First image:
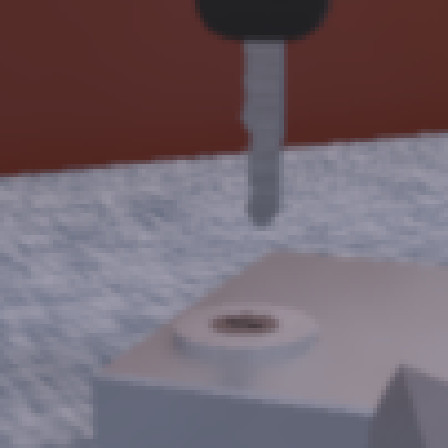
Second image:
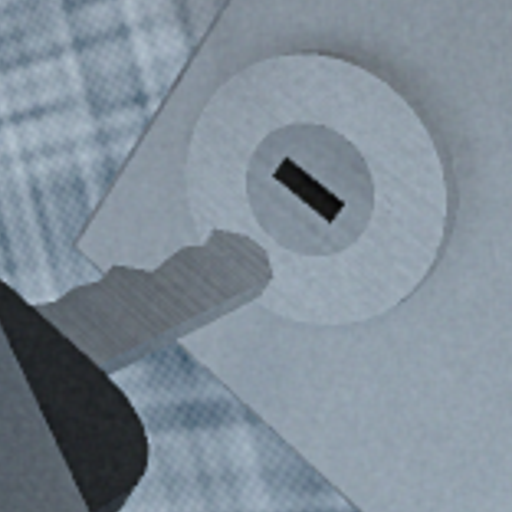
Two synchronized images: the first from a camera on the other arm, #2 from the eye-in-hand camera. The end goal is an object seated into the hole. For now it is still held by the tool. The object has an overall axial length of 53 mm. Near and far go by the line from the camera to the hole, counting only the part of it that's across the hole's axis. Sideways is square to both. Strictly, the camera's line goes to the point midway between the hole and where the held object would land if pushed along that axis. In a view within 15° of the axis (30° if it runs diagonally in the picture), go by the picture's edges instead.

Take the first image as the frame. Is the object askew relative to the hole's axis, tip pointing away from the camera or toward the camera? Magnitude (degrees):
0°
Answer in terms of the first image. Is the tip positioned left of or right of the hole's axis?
right
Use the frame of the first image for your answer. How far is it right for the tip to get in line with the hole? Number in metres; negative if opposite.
-0.003
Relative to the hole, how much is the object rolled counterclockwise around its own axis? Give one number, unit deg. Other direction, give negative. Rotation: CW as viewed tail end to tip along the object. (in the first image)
2
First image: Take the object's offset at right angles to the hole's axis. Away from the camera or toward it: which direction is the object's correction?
Away from the camera.
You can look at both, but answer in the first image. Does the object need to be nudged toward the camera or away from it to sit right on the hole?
Away from it
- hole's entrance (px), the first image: (244, 324)
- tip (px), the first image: (262, 226)
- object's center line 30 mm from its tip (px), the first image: (262, 44)
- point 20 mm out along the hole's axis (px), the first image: (244, 213)
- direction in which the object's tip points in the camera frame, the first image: [0.00, 0.94, 0.34]
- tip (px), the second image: (250, 252)
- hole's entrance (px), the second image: (308, 189)
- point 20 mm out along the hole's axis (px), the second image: (209, 230)
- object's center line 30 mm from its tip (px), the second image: (51, 344)
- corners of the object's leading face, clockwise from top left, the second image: (247, 235), (266, 250), (253, 270), (235, 255)
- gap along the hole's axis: 0.018 m
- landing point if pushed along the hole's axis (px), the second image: (336, 213)
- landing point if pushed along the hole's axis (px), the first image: (262, 326)
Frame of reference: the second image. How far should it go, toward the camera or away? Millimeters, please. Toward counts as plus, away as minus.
-1 mm
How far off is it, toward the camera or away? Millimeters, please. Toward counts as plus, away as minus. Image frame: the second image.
+1 mm
